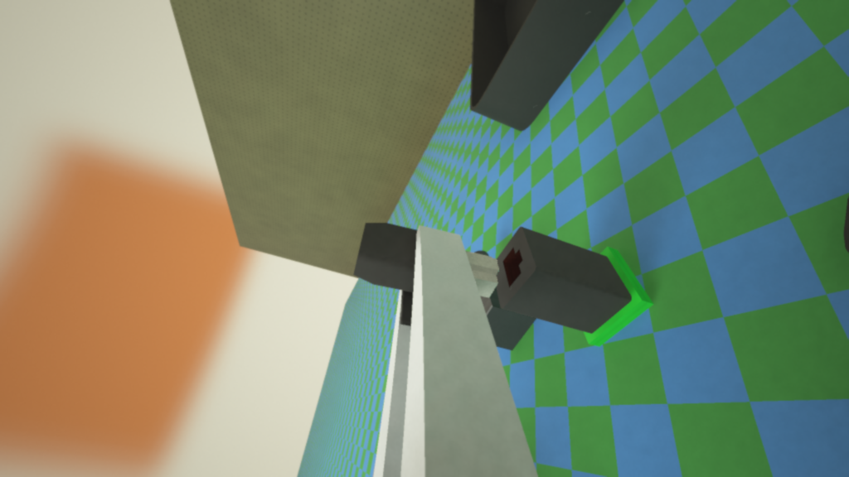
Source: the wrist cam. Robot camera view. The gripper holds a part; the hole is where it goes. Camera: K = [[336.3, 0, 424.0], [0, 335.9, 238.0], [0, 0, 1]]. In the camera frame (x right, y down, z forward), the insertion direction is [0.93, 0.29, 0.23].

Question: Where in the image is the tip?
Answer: [491, 276]

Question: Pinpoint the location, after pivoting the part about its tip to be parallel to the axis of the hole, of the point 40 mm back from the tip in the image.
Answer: [366, 239]

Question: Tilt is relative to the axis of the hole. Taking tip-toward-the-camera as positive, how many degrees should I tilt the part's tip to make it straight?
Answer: -3 degrees

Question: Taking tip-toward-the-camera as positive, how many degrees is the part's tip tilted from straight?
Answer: 3 degrees

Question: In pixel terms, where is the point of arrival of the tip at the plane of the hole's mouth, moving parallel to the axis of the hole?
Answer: [506, 281]

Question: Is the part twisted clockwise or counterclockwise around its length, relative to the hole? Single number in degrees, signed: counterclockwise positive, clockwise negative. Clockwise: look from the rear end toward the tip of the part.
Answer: 1

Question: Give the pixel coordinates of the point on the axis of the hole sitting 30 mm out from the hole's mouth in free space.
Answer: [422, 239]

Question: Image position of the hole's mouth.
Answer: [511, 266]

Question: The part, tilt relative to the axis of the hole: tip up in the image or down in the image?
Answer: up

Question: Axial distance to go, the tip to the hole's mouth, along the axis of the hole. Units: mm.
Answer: 5.5 mm

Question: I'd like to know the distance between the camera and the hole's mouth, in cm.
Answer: 11.0 cm

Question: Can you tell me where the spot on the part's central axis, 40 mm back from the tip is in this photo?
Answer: [364, 249]
